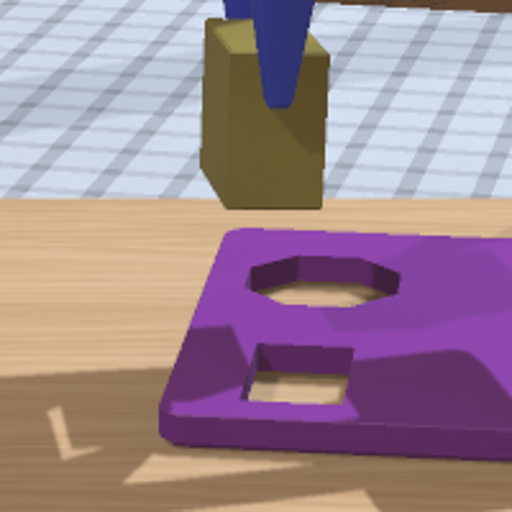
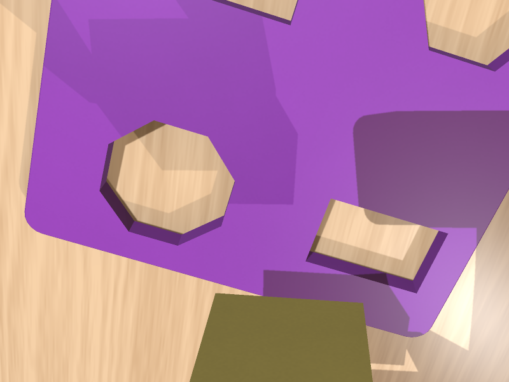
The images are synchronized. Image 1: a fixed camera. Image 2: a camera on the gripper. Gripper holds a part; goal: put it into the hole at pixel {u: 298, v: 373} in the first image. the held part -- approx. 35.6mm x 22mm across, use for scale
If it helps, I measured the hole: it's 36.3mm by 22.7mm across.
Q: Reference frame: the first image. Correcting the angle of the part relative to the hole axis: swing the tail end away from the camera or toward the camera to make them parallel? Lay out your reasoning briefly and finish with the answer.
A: Leading end at (259, 189)
20 mm back along its center line: (263, 103)
If it were straight, that would be at (260, 104)
The difference has a component of 1.0 px away from the camera
At about 1.19 px/mm, that's 1.0 / 1.19 = 0.8 mm
Its tail end leans asin(0.8 / 20) = 2° that way, so its leading end points toward the camera
So: Toward
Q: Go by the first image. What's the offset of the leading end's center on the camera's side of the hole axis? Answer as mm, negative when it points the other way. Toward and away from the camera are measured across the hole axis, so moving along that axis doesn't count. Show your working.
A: The first image: leading end at (259, 189), hole at (298, 373)
The second image: leading end at (287, 333), hole at (375, 247)
Let g be the gap along the axis, d the offset away from the first image's camera, and s the offset to the right in the first image
s ≈ -9.2 mm
In the first image it looks 41.4 mm out along the axis: 0.94 g + 0.35 d = 41.4
In the second image it looks -25.9 mm across the axis (right is positive): -0.89 d + 0.46 s = -25.9
Solving: g = 35.0 mm, d = 24.3 mm
So: -24.3
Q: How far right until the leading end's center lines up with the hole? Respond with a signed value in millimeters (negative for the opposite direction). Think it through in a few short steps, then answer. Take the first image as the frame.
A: Leading end at (259, 189), hole at (298, 373)
Gap along the axis ≈ 35.1 mm
Pushed straight in, it lands at (258, 335)
Its miss has a component of 40.4 px left
Scale that way ≈ 4.4 px/mm
Offset = 40.4 / 4.4 = 9.2 mm
So: +9.2
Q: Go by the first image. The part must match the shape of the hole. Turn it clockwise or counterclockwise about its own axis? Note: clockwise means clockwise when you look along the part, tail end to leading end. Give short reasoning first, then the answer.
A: Across its leading end, its midline runs from (214, 190) to (304, 189)
Matched to the hole, that would run from (214, 186) to (305, 193)
So it's rolled about 16° counterclockwise
So: Clockwise
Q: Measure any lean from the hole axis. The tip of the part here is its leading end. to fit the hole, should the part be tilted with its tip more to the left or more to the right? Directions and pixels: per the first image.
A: right
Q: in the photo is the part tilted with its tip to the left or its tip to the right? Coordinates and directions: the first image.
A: left
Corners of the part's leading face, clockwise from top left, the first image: (202, 170), (290, 170), (318, 209), (226, 210)
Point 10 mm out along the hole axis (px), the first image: (299, 331)
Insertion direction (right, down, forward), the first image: [-0.01, 0.92, 0.39]
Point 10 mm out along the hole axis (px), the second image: (379, 266)
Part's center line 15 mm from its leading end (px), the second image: (283, 375)
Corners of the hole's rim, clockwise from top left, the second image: (330, 198), (448, 233), (416, 293), (305, 261)
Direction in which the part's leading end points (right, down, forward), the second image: [0.10, -0.40, 0.91]
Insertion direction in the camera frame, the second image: [0.06, -0.44, 0.90]
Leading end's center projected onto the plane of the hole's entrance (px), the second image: (289, 257)
